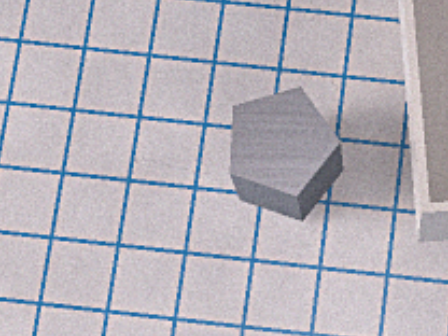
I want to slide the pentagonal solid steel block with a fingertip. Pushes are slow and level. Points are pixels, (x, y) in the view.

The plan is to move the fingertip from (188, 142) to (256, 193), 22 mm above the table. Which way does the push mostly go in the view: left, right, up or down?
right

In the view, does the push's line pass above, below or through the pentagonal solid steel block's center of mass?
Below it

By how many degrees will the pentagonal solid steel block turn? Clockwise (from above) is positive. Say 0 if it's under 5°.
-31
